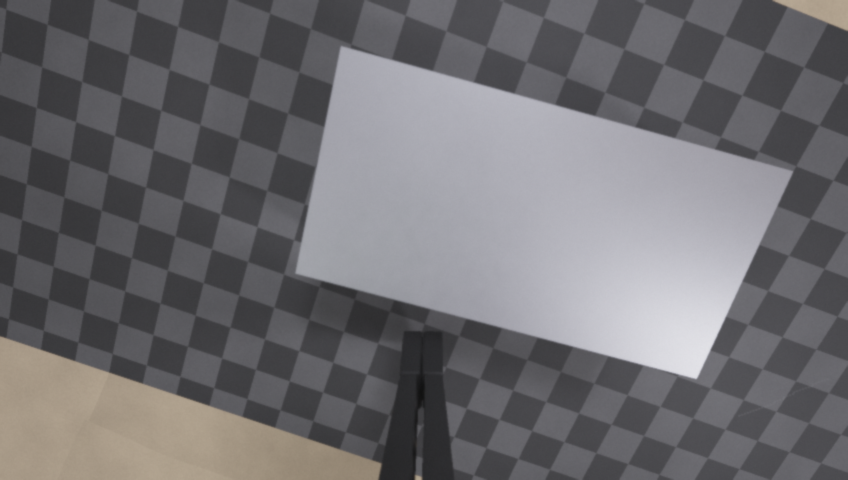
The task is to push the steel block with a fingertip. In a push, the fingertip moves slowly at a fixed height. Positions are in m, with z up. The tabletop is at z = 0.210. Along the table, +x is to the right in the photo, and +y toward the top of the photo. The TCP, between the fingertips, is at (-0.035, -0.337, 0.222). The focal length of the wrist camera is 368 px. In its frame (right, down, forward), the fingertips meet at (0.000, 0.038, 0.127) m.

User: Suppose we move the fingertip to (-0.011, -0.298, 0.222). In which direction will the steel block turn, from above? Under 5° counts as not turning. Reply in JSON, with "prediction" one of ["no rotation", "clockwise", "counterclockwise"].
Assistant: {"prediction": "no rotation"}
